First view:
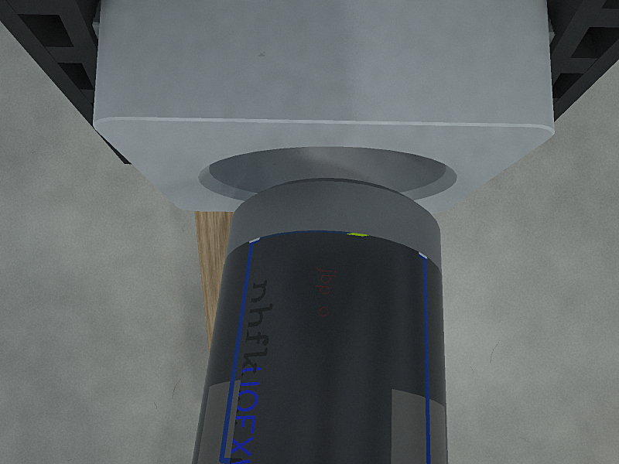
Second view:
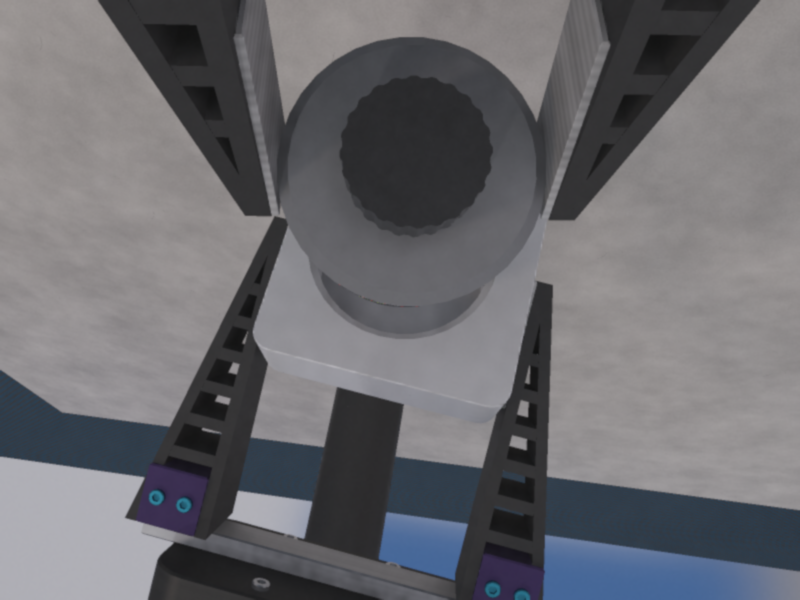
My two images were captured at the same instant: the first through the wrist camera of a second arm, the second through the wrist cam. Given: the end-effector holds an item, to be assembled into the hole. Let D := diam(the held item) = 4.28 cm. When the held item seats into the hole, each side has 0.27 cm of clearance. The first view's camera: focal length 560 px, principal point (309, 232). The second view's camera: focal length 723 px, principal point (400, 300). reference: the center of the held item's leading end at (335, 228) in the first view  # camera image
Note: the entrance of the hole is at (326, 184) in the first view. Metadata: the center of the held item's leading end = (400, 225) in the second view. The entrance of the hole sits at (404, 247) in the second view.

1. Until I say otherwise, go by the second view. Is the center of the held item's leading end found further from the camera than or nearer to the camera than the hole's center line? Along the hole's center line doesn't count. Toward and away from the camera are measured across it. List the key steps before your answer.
The second view: leading end at (400, 225), hole at (404, 247)
The first view: leading end at (335, 228), hole at (326, 184)
Let g be the gap along the axis, d the offset away from the second view's camera, and s the offset to the right in the second view
s ≈ -1.5 mm
In the second view it looks 5.6 mm out along the axis: 0.41 g + 0.91 d + 0.01 s = 5.6
In the first view it looks 9.2 mm out along the axis: 0.97 g + 0.23 d + 0.03 s = 9.2
Solving: g = 9.0 mm, d = 2.1 mm
Answer: further
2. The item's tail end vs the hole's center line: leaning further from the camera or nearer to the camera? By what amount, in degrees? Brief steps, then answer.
If it were straight, the item would be seen about 26° from end-on
It's seen about 7° from end-on
Its tail end leans 26 - 7 = 19° nearer to the camera, so its leading end points further from the camera
Answer: 19 degrees nearer
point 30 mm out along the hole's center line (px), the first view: (326, 331)
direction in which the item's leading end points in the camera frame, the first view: [0.08, -0.89, 0.45]
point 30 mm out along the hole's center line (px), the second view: (408, 195)
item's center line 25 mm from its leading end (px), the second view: (402, 213)
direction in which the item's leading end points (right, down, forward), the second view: [-0.03, 0.01, 1.00]
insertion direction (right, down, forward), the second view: [-0.03, 0.34, 0.94]
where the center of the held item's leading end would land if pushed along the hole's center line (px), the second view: (399, 239)
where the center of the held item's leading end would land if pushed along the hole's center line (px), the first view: (335, 186)
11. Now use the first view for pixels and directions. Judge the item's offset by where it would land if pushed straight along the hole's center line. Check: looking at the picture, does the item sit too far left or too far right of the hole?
Too far right
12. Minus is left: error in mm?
1.7 mm
